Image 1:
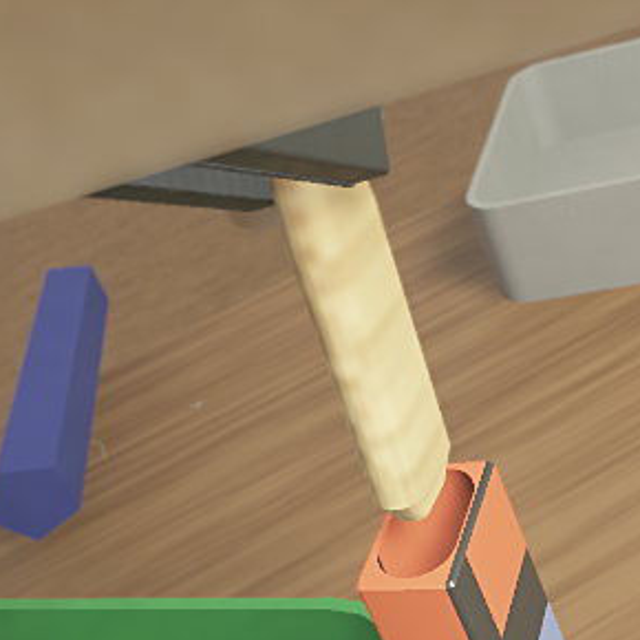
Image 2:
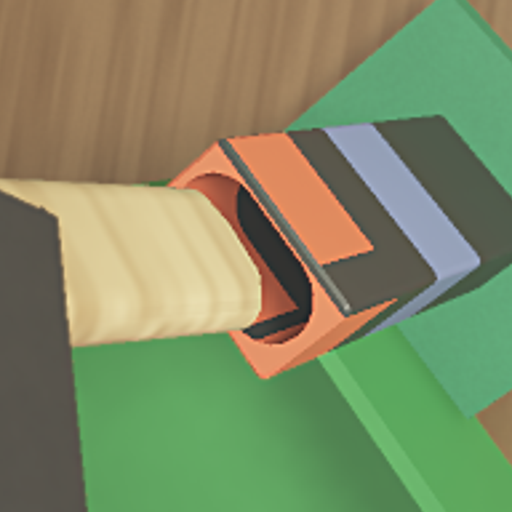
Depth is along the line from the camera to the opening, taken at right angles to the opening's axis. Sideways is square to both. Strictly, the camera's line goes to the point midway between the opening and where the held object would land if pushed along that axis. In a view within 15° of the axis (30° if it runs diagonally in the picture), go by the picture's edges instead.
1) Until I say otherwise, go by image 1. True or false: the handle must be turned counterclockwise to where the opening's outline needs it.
True
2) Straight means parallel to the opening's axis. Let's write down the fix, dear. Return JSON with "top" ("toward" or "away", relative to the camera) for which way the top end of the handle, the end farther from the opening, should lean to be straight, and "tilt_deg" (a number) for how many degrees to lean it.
{"top": "toward", "tilt_deg": 3.5}
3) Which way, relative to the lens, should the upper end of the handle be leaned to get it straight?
Toward the lens
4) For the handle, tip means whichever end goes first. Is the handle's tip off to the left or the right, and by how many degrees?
The left, 4.8°
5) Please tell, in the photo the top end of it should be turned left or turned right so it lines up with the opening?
left
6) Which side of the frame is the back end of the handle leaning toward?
Right
